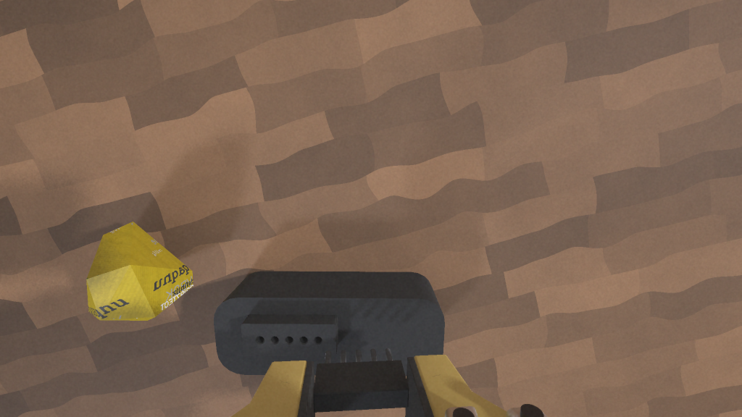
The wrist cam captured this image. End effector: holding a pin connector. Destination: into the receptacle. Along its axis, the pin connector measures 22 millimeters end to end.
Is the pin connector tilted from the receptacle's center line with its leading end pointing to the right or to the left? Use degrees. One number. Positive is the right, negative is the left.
-5
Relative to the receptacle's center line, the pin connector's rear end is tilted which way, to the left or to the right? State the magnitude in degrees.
right, 5 degrees
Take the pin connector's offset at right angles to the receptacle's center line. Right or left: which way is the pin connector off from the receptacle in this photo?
It's off to the right.
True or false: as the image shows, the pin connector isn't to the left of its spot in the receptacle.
True
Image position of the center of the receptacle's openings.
(289, 340)
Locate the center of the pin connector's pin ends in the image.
(358, 351)
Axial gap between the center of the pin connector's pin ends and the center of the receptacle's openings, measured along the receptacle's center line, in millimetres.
2.3 mm
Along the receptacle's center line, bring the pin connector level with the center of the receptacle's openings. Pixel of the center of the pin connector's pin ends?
(358, 347)
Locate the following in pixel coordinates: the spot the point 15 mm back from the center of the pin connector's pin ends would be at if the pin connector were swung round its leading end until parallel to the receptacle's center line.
(356, 384)
